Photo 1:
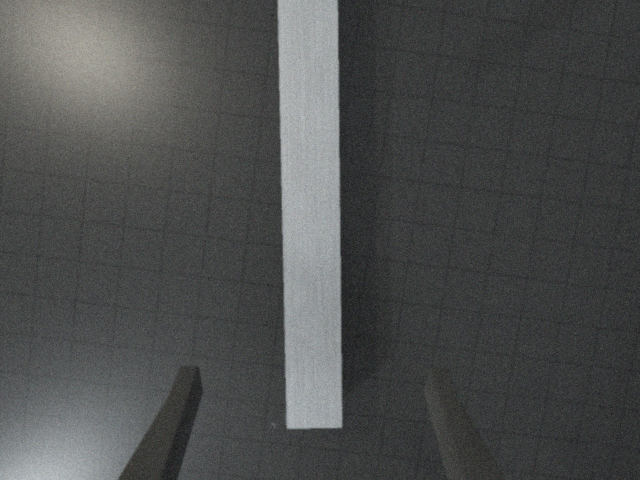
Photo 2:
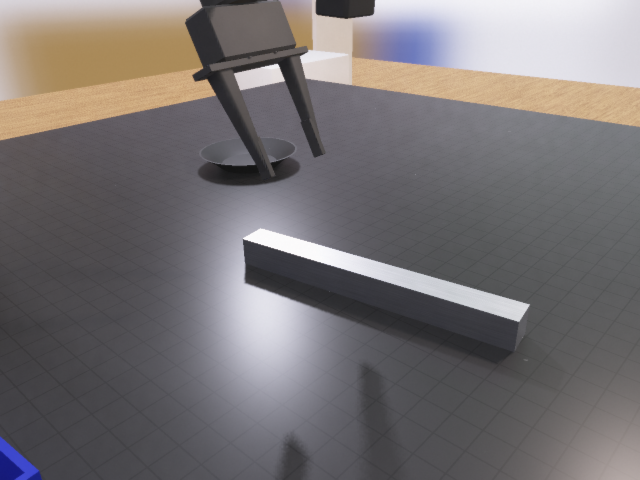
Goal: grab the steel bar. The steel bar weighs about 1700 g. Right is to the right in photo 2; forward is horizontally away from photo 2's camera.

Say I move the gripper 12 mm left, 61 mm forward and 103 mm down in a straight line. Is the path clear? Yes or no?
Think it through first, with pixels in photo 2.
Path of the gripper's tip: (295, 166) to (290, 240)
Height above the table: 111 mm to 7 mm
After 94 mm, a finger hits the steel bar at (266, 239).
Answer: No
